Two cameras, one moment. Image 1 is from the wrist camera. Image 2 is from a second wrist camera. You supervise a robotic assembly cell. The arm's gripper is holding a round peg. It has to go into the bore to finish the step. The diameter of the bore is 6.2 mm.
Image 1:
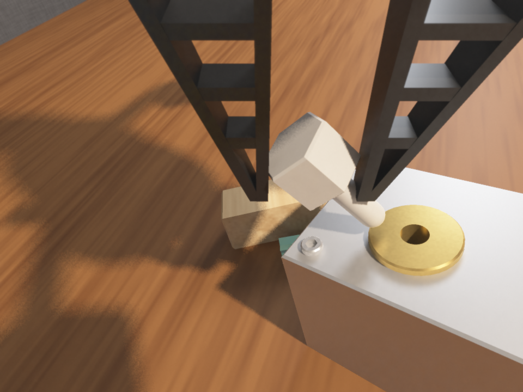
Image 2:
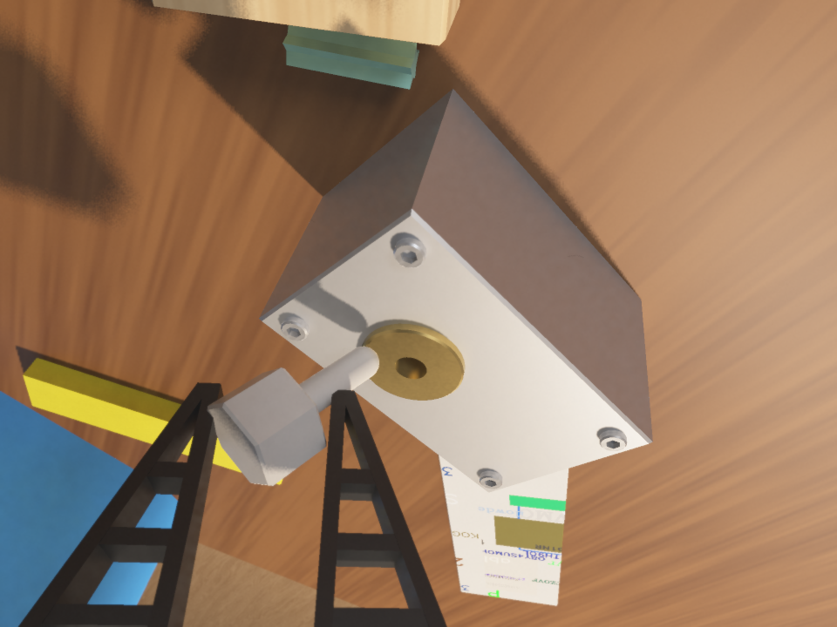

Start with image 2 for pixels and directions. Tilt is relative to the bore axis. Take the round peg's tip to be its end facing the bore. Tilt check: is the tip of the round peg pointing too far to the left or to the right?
right
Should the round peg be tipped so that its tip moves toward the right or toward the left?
Its tip should move toward the left.
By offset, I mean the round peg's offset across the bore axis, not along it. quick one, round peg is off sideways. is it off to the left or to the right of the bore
to the left
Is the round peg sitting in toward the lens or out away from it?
in
